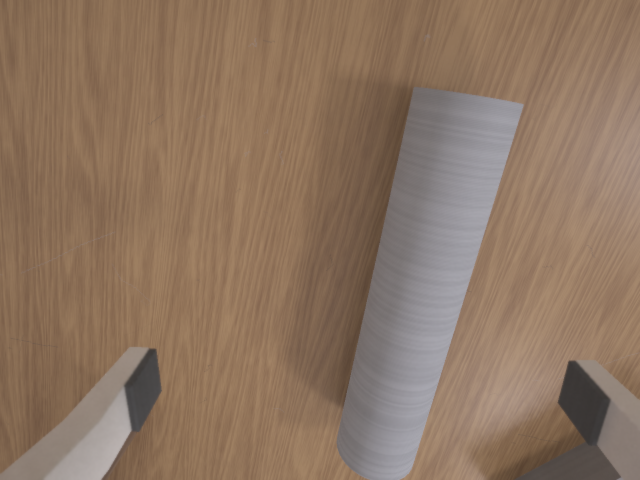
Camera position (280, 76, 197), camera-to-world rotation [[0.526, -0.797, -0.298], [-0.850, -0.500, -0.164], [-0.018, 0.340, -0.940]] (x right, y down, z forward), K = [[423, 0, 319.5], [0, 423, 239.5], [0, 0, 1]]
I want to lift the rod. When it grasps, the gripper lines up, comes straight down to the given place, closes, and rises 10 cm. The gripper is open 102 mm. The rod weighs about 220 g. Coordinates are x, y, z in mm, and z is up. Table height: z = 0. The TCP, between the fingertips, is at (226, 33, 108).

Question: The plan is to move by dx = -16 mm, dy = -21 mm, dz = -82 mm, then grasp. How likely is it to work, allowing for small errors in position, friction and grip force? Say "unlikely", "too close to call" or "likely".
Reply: too close to call

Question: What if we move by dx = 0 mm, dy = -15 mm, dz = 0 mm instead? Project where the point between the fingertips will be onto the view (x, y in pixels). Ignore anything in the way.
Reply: (407, 400)

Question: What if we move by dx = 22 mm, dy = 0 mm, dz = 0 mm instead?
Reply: (411, 309)

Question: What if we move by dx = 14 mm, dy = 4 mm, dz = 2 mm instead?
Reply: (378, 329)

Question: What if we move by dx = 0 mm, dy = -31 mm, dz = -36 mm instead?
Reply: (427, 349)
